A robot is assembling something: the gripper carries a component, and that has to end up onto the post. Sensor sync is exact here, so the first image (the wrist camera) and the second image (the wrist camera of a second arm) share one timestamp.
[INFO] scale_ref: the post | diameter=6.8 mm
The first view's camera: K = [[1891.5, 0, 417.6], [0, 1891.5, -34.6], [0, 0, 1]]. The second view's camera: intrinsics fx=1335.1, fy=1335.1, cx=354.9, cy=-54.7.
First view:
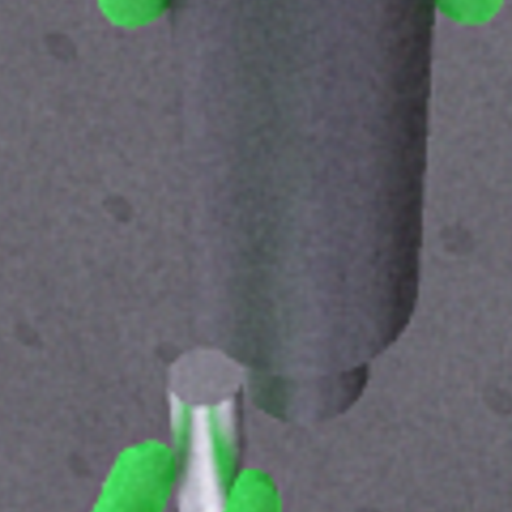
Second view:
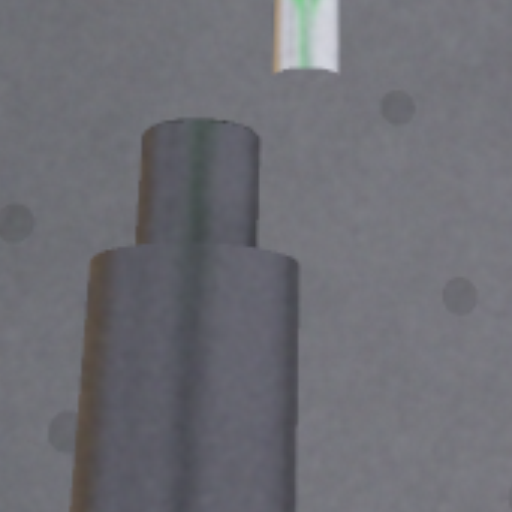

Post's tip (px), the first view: (204, 376)
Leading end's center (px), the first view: (304, 371)
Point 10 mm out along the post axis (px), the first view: (200, 306)
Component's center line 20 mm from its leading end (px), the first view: (303, 222)
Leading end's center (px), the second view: (201, 135)
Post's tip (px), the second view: (306, 77)
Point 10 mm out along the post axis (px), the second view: (305, 177)
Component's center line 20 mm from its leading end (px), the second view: (191, 350)
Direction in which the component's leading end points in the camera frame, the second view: [0.00, -0.91, 0.42]
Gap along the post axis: 0.0062 m
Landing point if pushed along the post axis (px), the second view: (204, 74)
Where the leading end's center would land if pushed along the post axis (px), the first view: (305, 413)

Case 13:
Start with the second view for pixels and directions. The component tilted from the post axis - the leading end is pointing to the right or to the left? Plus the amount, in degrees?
0.5 degrees right

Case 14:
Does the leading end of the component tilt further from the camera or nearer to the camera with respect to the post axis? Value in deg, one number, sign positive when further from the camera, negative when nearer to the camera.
1.4

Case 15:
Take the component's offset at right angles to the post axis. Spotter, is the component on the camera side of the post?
Yes

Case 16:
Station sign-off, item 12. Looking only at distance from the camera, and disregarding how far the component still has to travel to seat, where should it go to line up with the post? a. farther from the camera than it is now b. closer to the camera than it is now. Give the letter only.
a

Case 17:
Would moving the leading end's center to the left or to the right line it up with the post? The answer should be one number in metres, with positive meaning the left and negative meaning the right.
-0.0101

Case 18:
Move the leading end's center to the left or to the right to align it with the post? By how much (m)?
0.0101 m right

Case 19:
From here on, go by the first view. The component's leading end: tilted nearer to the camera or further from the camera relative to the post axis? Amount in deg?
1.4 degrees further
